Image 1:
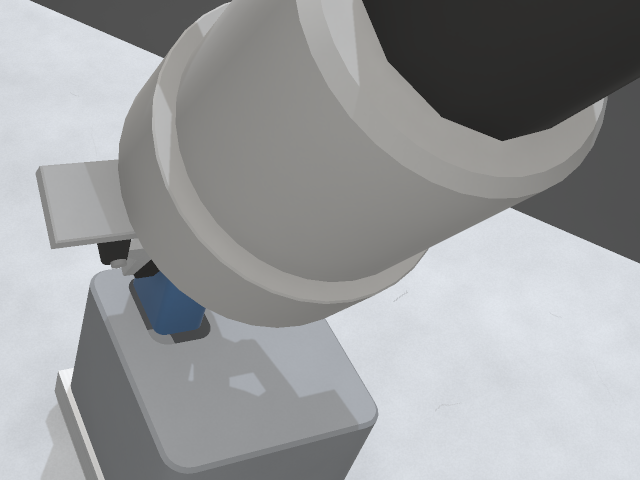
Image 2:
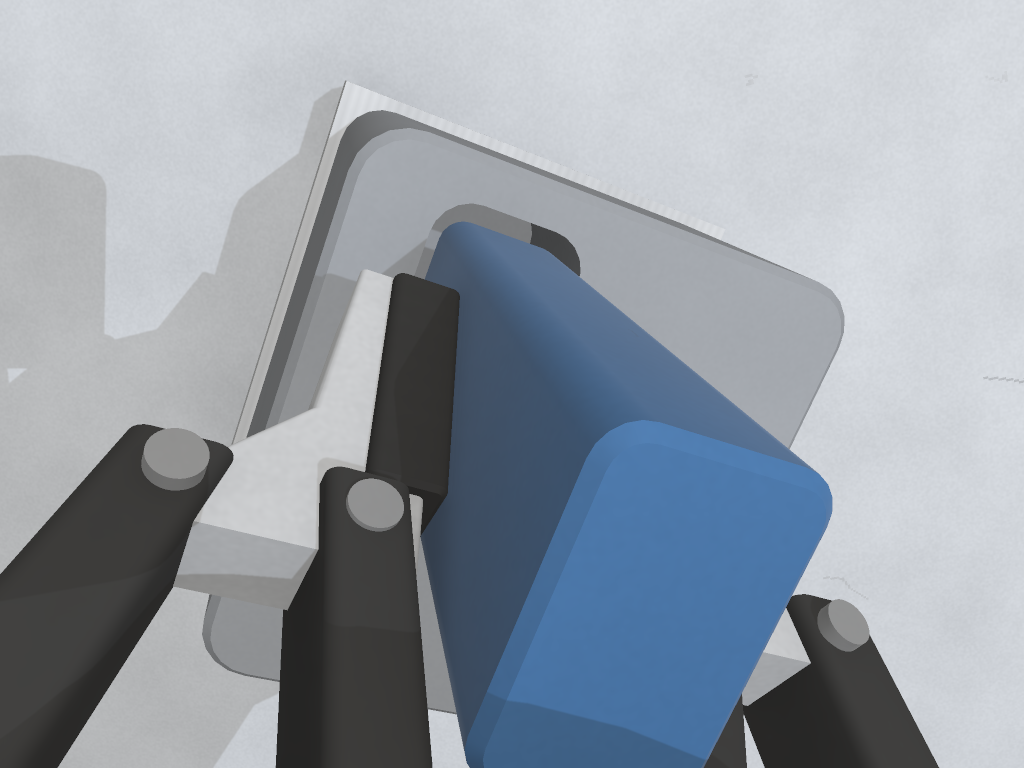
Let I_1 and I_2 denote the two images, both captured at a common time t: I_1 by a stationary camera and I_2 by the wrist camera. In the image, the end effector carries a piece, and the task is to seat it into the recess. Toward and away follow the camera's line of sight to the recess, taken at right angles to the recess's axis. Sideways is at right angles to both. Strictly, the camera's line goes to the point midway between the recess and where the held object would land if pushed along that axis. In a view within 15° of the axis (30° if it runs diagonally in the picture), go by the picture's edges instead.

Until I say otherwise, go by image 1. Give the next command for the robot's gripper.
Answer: It's lined up and straight, so push it straight in.
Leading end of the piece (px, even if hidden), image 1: [166, 305]
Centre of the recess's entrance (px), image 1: [169, 307]
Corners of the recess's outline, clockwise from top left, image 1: [124, 278], [182, 270], [215, 335], [155, 347]
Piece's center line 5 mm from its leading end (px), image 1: [168, 295]
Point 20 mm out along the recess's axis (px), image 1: [180, 266]
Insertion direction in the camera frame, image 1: [-0.28, 0.70, 0.65]
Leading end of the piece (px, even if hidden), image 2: [472, 325]
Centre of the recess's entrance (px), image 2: [480, 326]
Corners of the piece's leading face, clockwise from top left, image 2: [451, 222], [554, 259], [491, 419], [391, 390]
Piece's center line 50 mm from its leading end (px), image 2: [563, 484]
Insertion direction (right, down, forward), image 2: [-0.20, -0.33, 0.92]
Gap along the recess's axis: 1.3 mm
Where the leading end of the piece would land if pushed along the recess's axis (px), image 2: [470, 322]
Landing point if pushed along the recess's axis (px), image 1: [165, 307]
